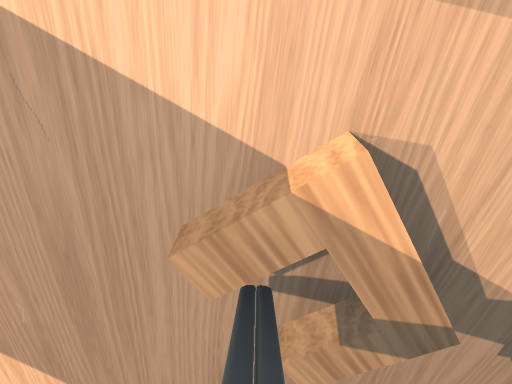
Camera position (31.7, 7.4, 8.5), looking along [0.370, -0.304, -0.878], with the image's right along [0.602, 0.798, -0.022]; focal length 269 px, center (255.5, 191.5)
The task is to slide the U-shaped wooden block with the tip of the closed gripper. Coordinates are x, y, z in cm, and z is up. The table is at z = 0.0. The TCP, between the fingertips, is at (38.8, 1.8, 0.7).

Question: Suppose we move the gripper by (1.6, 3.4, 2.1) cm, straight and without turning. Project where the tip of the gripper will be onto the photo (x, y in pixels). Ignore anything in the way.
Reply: (365, 329)

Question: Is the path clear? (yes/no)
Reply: yes

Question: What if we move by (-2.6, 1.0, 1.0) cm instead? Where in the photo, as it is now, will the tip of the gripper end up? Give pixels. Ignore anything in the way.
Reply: (232, 260)

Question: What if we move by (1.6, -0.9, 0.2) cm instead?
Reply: (262, 325)

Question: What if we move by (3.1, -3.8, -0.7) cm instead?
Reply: (233, 345)
